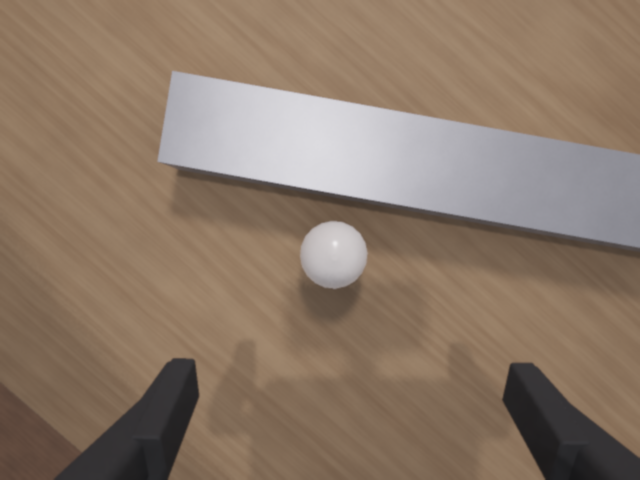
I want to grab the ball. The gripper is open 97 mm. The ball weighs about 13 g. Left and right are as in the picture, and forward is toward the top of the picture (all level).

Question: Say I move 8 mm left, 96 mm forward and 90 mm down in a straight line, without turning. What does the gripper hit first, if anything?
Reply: The steel bar
